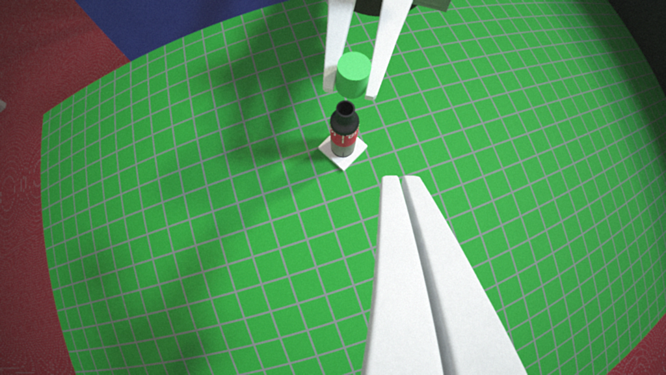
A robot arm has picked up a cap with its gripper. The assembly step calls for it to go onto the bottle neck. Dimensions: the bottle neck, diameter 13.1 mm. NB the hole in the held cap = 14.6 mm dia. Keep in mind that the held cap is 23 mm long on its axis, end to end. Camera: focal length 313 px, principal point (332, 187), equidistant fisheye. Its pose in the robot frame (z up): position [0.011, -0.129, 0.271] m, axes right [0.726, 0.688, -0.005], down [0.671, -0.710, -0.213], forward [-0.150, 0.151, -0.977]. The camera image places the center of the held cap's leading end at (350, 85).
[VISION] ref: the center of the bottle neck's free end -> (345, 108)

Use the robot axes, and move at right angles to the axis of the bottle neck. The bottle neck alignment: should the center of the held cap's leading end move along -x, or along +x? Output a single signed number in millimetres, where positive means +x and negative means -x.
+0.1

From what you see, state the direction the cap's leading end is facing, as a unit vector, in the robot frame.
[-0.06, 0.00, -1.00]

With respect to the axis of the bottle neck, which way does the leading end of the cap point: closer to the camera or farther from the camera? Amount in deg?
farther, 2°

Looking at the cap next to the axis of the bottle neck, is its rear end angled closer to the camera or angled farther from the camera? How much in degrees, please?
closer, 2°

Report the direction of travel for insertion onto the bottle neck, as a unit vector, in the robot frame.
[0.00, 0.00, -1.00]

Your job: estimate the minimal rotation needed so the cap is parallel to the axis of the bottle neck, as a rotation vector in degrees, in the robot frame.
[0, -3, 0]

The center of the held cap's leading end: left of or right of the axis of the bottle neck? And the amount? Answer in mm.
right, 2.2 mm

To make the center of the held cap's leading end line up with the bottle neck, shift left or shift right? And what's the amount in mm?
left, 2.2 mm

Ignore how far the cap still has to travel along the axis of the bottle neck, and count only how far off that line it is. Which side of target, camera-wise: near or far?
Far.

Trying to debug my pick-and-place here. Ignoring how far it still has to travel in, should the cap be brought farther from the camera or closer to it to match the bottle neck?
Closer

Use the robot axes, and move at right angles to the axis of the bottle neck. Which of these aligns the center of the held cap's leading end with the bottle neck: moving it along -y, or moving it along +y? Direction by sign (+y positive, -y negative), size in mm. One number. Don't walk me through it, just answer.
-3.6
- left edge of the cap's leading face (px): (335, 84)
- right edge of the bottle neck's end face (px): (355, 109)
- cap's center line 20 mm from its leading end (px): (354, 68)
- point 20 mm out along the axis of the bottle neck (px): (346, 94)
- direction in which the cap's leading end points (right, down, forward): [-0.03, 0.17, 0.98]
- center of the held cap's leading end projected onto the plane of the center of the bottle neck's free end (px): (349, 105)
